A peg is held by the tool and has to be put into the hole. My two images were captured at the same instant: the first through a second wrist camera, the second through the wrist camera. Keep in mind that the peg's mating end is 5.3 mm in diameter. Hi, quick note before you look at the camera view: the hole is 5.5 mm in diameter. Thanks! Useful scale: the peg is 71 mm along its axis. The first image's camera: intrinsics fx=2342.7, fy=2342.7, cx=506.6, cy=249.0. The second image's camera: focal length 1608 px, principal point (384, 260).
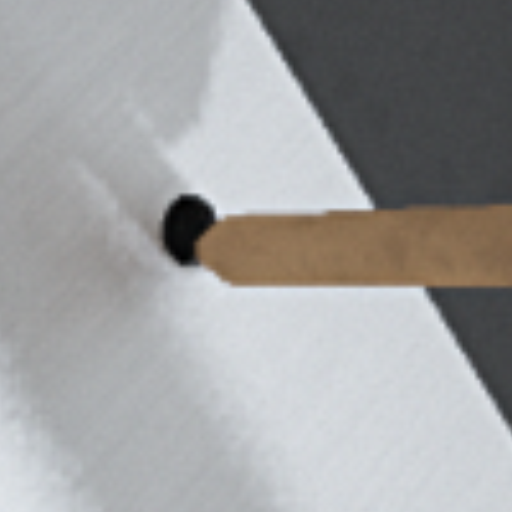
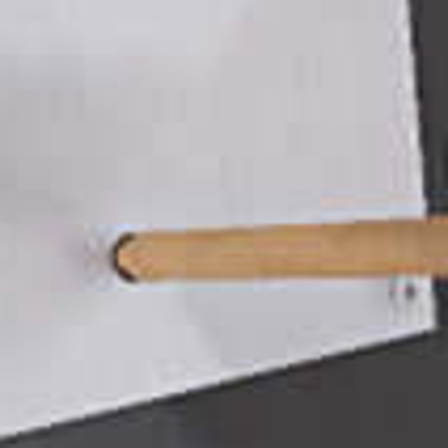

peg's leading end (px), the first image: (209, 250)
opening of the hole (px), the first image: (190, 230)
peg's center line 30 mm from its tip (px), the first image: (480, 246)
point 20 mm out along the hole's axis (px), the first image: (372, 230)
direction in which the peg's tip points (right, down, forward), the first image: [-0.69, 0.01, 0.73]
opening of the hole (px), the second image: (133, 257)
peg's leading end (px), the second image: (125, 257)
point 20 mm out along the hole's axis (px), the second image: (255, 260)
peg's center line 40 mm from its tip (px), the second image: (408, 247)
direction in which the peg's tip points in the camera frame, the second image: [-0.74, 0.02, 0.67]
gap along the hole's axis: 1.1 mm
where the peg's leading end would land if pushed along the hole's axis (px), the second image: (119, 257)
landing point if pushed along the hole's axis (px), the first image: (200, 250)

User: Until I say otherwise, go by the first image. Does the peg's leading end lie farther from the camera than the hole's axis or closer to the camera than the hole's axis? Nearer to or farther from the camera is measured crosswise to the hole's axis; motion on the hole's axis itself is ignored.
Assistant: farther

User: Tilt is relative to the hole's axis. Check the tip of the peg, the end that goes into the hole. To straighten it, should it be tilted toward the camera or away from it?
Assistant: Toward the camera

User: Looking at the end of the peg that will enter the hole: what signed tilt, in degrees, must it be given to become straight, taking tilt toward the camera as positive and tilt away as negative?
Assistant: 2.8°
